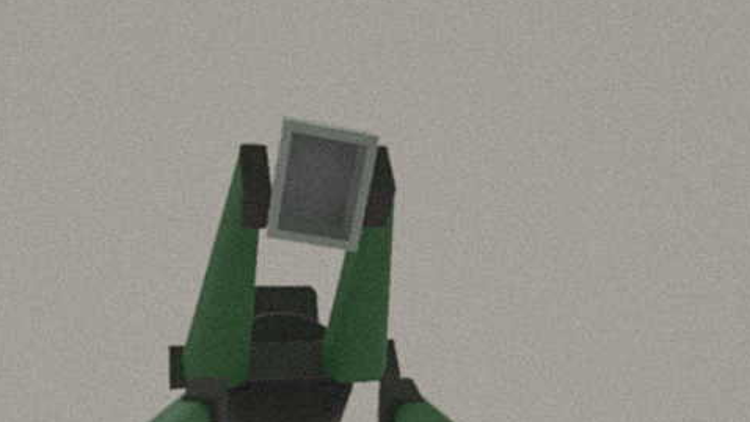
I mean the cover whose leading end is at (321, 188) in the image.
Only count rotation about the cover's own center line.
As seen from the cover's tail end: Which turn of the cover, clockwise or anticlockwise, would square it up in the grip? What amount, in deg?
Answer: 8.7 deg clockwise

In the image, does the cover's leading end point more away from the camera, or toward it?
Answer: toward
